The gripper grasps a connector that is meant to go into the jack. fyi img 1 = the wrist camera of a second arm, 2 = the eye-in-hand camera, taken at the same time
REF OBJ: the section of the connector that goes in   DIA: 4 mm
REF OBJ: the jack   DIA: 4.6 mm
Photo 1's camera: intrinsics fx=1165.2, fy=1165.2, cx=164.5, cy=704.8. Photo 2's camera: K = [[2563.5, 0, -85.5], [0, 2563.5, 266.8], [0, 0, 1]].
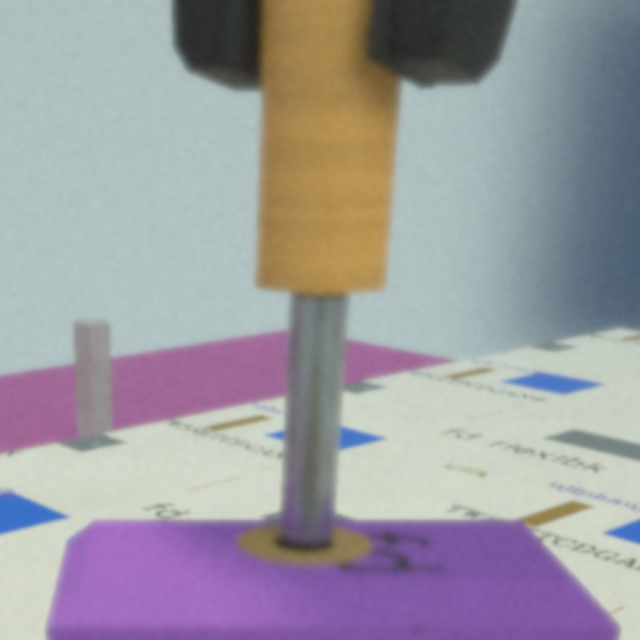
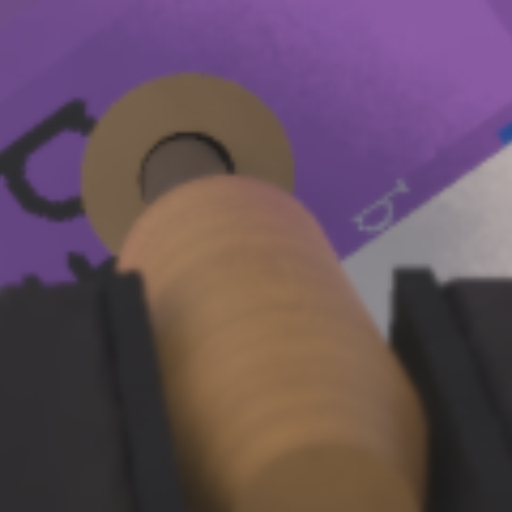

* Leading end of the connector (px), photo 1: (306, 542)
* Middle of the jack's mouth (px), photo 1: (304, 543)
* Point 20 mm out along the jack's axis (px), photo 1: (319, 256)
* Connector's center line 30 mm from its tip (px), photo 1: (330, 85)
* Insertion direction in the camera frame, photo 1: [0.00, 0.90, 0.43]
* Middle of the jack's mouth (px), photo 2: (187, 178)
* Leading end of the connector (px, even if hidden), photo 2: (183, 177)
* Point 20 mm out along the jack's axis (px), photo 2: (235, 295)
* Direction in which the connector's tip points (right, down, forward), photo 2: [0.01, -0.27, 0.96]
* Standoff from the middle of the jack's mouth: 0.1 mm
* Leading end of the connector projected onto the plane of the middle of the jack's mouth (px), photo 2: (182, 176)
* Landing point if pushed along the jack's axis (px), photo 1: (305, 544)

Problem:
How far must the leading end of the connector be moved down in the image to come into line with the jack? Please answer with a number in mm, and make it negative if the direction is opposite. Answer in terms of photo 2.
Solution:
0.1

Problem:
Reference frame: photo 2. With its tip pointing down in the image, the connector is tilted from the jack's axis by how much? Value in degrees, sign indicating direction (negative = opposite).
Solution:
0
